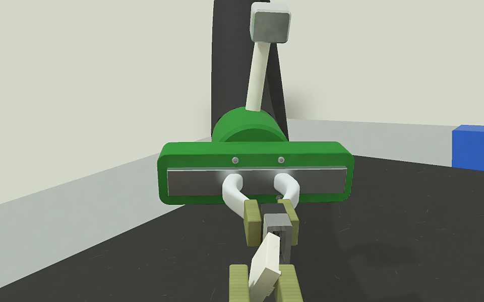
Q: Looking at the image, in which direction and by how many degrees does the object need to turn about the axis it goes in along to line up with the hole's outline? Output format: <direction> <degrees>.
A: counterclockwise 24

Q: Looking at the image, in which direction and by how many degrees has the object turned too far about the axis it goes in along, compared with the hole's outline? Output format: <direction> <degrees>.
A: clockwise 24

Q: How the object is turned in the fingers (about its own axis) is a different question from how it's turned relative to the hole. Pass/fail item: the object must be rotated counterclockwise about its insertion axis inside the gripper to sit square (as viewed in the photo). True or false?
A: True

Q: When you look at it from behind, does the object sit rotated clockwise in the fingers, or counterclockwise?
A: clockwise

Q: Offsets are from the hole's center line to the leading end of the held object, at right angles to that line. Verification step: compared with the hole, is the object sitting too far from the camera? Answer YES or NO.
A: NO

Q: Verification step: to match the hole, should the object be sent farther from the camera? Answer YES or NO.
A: YES

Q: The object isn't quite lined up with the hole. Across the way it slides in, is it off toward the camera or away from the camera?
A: toward

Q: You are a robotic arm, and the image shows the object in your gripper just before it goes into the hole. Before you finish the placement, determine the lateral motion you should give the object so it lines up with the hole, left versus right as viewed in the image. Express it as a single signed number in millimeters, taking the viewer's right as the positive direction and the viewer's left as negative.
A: +6.4 mm

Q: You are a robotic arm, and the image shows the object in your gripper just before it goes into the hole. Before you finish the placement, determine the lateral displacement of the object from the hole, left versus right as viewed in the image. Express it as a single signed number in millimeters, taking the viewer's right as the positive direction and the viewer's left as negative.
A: -6.4 mm

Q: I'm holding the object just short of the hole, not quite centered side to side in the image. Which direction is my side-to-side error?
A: Leftward.

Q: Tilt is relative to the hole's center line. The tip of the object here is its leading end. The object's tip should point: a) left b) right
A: a

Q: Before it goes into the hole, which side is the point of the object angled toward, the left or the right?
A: It's angled toward the right.

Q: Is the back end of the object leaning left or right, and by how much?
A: Left, 11°

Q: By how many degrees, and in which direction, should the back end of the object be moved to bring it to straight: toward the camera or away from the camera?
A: 3°, away from the camera
